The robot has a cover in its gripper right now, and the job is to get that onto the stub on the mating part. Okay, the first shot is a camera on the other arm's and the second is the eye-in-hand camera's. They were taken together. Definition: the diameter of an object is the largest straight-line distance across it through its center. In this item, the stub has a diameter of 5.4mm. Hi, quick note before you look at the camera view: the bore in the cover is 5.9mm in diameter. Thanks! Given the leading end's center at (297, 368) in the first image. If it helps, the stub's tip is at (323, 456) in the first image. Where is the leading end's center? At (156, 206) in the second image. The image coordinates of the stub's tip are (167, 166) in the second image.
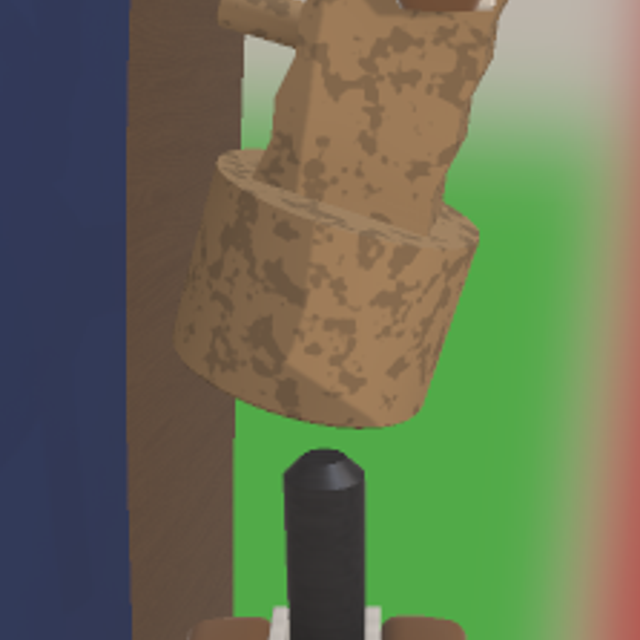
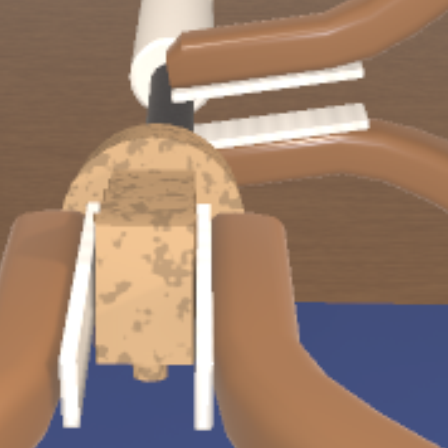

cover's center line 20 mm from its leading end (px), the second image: (150, 249)
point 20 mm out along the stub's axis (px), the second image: (161, 263)
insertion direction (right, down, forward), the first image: [-0.01, 0.90, 0.43]

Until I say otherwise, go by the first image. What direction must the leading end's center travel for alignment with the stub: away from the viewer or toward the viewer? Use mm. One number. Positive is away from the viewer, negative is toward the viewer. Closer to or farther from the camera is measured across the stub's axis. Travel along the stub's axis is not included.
-1.4

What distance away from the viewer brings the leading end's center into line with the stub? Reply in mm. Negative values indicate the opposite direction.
-1.4

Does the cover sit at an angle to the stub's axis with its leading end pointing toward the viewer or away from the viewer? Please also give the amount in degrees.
4° away

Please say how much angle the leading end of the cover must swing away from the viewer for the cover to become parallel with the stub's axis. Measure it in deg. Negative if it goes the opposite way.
-4
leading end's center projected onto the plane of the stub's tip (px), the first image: (299, 449)
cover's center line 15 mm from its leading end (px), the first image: (364, 148)
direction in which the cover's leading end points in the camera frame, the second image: [-0.02, -0.11, 0.99]
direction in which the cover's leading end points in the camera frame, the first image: [-0.30, 0.84, 0.45]
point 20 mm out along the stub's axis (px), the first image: (318, 149)
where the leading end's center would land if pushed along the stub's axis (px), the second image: (158, 181)
